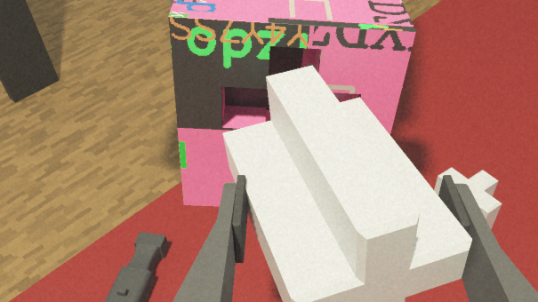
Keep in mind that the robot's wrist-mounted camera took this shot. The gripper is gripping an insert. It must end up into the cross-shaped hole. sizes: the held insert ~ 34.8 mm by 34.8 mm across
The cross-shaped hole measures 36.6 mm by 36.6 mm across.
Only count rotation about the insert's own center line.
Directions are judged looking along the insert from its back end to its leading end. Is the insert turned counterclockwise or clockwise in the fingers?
Counterclockwise
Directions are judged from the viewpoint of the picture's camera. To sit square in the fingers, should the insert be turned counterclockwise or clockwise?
Clockwise
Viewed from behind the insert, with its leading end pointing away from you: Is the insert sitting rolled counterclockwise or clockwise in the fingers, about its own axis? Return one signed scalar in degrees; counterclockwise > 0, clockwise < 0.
4.5
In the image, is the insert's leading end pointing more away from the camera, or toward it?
Away
